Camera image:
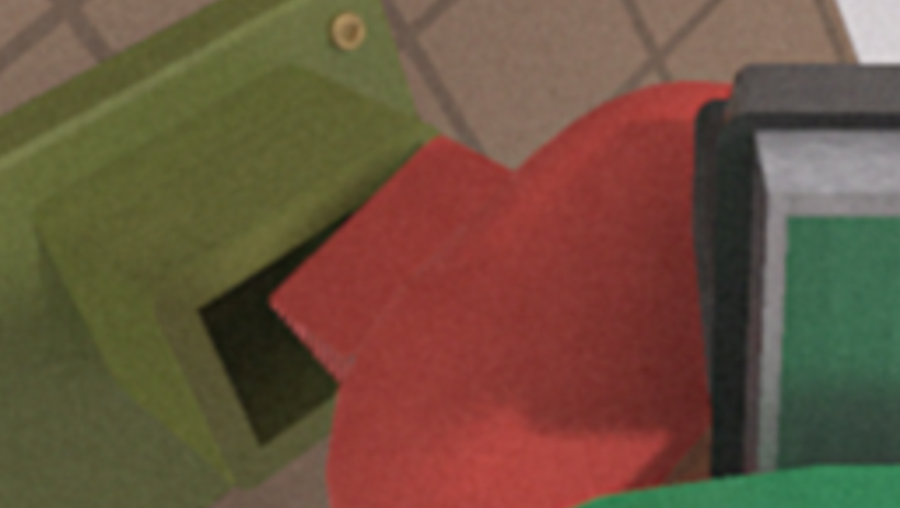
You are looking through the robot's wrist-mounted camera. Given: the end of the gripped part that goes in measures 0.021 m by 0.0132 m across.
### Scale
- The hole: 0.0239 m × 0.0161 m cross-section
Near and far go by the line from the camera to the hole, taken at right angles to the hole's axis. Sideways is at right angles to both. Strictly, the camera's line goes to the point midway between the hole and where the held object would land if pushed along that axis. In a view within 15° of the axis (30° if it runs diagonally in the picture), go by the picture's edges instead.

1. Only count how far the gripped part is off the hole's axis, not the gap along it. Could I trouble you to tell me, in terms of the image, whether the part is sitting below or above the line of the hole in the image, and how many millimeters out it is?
Above, 6 mm

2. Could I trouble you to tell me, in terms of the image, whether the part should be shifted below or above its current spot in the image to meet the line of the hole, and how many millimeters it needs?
Below, 6 mm

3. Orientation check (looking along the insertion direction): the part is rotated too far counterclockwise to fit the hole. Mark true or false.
True
